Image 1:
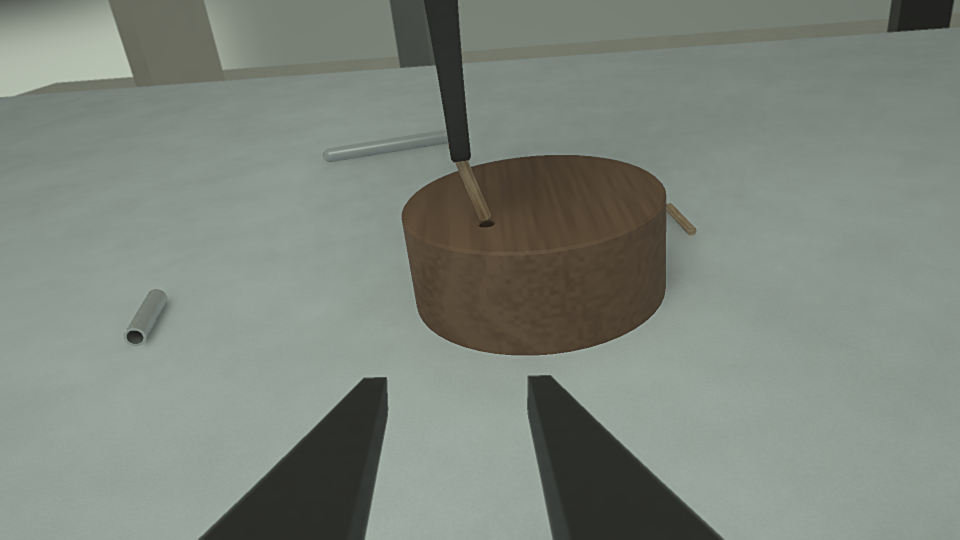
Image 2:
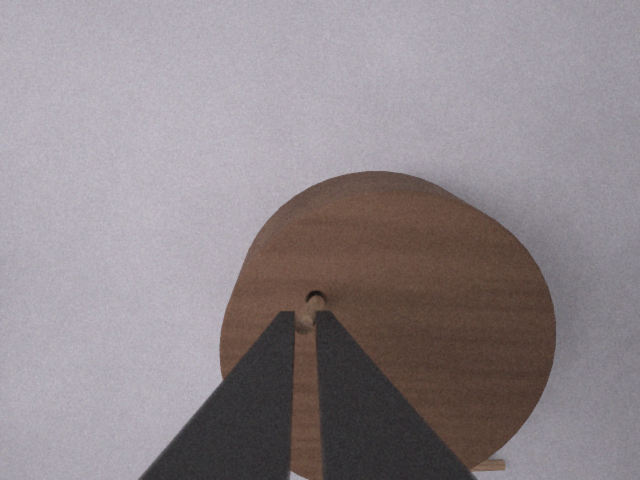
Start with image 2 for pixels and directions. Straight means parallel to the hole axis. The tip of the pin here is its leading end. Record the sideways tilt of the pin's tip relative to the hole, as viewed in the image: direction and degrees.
Right, 6.2°
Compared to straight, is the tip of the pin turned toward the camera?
No
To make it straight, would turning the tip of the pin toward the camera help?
Yes
